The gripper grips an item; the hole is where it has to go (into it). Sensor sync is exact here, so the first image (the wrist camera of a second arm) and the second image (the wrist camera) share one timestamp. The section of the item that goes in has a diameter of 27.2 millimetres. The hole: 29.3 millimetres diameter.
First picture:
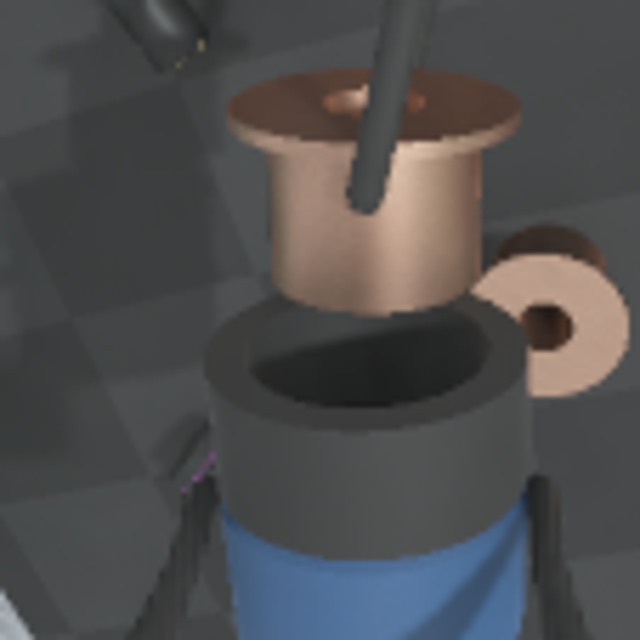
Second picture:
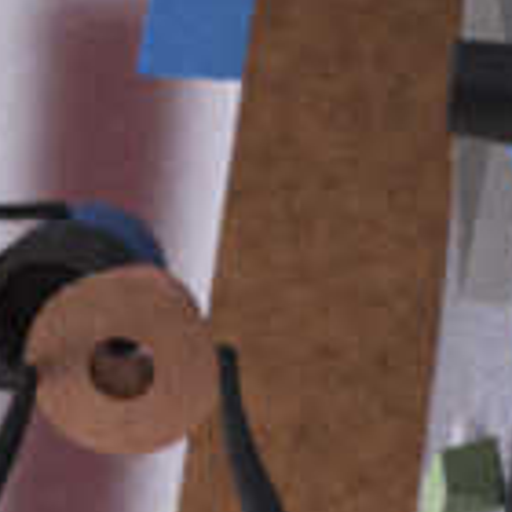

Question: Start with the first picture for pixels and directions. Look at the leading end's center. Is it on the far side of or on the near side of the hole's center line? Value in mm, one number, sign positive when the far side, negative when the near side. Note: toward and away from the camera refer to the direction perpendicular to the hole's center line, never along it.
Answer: +20
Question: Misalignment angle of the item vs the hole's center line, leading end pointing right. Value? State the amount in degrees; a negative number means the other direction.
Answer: -1.5
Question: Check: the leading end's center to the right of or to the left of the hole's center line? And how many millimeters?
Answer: Right, 1 mm
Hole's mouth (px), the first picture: (366, 347)
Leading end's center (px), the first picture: (374, 271)
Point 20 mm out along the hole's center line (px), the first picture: (360, 191)
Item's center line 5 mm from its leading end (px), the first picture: (374, 236)
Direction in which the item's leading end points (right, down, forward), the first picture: [-0.02, 0.83, 0.55]
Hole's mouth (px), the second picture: (49, 325)
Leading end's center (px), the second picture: (140, 326)
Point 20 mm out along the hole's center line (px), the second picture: (20, 358)
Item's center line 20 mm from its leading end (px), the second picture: (123, 362)
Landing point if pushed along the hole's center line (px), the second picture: (140, 325)
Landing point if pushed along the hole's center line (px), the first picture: (375, 276)
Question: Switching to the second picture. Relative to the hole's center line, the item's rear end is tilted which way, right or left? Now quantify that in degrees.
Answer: Right, 2.0°
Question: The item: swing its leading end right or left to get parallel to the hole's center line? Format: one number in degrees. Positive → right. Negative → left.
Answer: +2.0
